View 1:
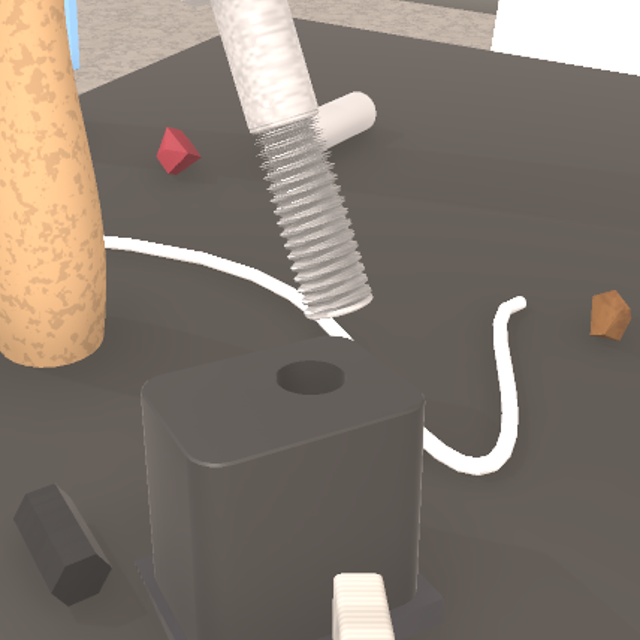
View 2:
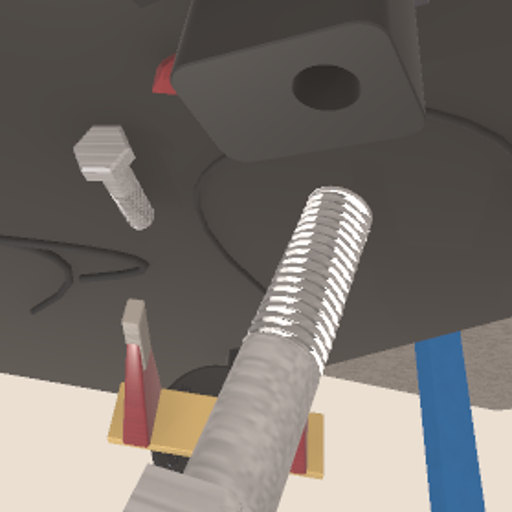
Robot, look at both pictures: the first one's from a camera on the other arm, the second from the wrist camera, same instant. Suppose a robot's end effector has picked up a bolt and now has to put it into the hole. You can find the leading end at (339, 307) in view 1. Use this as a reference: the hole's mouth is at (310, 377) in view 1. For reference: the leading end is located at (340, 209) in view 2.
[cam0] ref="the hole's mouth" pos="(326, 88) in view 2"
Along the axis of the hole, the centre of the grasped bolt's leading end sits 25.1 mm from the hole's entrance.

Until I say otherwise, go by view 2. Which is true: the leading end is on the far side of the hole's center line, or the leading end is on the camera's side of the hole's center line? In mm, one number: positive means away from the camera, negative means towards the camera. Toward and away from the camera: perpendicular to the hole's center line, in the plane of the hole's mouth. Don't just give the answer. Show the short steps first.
View 2: leading end at (340, 209), hole at (326, 88)
View 1: leading end at (339, 307), hole at (310, 377)
Let g be the gap along the axis, d the offset away from view 2's camera, and s the offset to the right in view 2
s ≈ 4.5 mm
In view 2 it looks 29.1 mm out along the axis: 0.74 g + 0.67 d - 0.01 s = 29.1
In view 1 it looks 15.0 mm out along the axis: 0.88 g - 0.47 d + 0.06 s = 15.0
Solving: g = 25.1 mm, d = 15.7 mm
Final answer: 15.7
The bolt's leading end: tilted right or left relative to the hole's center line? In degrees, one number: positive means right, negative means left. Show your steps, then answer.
Leading end at (340, 209)
50 mm back along its center line: (266, 397)
If it were straight, that would be at (335, 445)
The difference has a component of 70.3 px left
At about 5.58 px/mm, that's 70.3 / 5.58 = 12.6 mm
Its rear end leans asin(12.6 / 50) = 15° that way, so its leading end points right
Final answer: 15
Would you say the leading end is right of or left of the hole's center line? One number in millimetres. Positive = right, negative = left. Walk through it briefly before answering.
Leading end at (340, 209), hole at (326, 88)
Gap along the axis ≈ 25.1 mm
Pushed straight in, it lands at (342, 128)
Its miss has a component of 17.5 px right
Scale that way ≈ 3.91 px/mm
Offset = 17.5 / 3.91 = 4.5 mm
Final answer: 4.5
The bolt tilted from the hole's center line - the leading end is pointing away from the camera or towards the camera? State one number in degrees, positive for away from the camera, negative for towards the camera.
13
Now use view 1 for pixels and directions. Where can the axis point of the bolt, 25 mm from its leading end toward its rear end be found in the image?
(307, 199)
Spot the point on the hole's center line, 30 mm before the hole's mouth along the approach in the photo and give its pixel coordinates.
(310, 262)
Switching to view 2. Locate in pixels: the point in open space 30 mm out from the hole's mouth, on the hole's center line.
(321, 189)
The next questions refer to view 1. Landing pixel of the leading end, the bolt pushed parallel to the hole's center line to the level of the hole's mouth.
(338, 408)
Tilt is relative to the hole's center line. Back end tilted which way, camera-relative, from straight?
Away from the camera.
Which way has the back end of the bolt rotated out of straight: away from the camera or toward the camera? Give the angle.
Away from the camera, 11°
